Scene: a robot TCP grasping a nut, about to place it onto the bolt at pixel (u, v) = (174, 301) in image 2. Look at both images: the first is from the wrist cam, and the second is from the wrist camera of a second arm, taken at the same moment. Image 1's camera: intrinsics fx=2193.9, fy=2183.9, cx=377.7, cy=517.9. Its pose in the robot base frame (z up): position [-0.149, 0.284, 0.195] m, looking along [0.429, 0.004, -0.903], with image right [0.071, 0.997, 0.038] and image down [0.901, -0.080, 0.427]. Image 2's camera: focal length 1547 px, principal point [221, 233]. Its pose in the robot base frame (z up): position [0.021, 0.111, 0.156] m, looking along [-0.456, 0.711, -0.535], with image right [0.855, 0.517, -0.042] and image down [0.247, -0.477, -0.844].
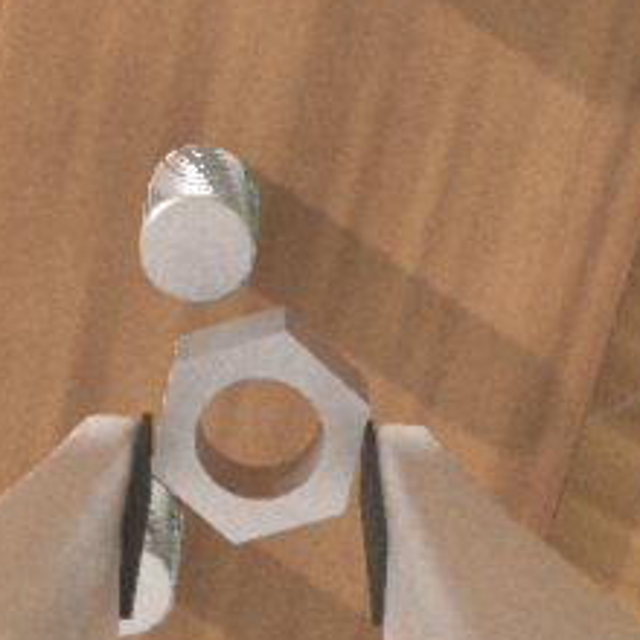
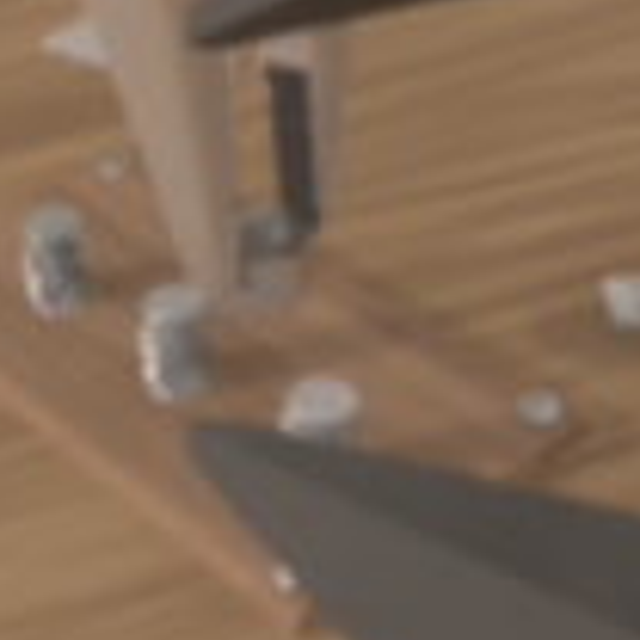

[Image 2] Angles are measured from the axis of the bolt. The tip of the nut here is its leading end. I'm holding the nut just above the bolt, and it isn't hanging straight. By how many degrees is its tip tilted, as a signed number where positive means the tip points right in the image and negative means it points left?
4°

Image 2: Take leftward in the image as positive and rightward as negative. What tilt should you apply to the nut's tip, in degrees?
4°

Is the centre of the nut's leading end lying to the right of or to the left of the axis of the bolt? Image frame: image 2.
right

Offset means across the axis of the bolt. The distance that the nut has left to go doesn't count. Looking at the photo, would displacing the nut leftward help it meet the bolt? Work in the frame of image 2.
Yes

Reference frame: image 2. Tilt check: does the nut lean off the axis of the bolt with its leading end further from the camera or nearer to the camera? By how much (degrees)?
nearer, 3°

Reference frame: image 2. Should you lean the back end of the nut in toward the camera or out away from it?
toward

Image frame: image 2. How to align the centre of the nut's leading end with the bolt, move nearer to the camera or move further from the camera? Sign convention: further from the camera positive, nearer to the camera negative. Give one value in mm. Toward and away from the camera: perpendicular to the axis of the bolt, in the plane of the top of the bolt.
+3

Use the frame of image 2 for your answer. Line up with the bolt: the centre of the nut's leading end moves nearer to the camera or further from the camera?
further

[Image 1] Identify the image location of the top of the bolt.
[197, 250]

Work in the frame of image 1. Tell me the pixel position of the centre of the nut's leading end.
[260, 407]

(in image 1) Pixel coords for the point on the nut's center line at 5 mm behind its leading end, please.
[259, 426]

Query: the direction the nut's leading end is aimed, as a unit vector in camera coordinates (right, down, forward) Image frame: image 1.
[-0.04, -0.35, 0.94]

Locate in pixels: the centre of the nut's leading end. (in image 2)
[258, 285]

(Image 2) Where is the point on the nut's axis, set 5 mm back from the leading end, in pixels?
[254, 256]

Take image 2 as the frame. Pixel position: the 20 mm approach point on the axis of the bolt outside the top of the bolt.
[166, 189]

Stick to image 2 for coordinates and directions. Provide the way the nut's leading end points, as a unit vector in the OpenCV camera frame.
[0.11, 0.87, 0.49]

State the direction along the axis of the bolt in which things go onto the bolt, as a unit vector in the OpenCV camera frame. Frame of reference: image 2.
[0.04, 0.84, 0.54]

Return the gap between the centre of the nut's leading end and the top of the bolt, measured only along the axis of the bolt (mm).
5 mm

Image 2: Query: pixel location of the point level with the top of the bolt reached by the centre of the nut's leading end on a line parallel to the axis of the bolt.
[258, 309]

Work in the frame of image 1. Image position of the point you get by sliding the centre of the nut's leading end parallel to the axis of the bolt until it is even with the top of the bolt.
[261, 387]

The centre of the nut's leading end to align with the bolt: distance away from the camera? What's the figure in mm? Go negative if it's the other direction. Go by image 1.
-12
